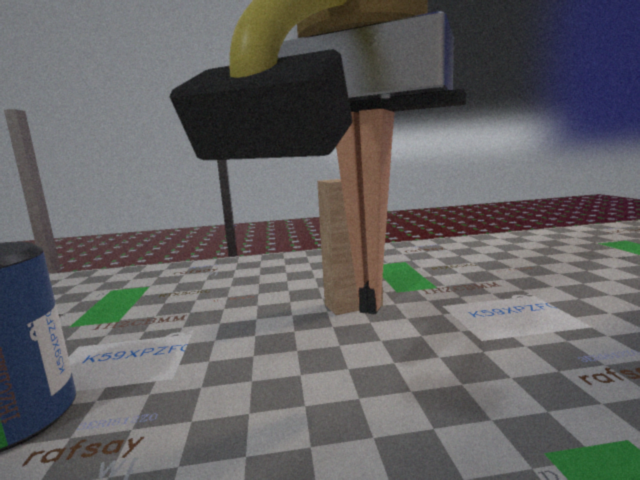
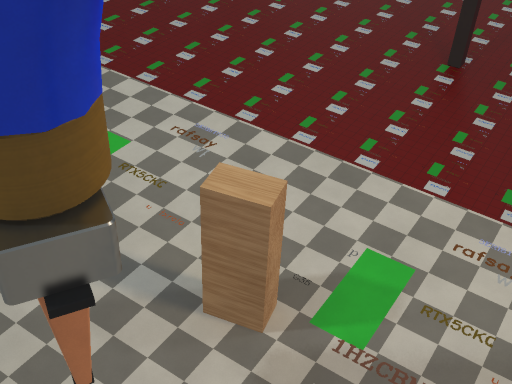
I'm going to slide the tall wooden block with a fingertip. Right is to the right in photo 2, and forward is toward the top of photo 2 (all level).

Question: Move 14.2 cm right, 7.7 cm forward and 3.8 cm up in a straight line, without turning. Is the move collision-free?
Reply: Yes.
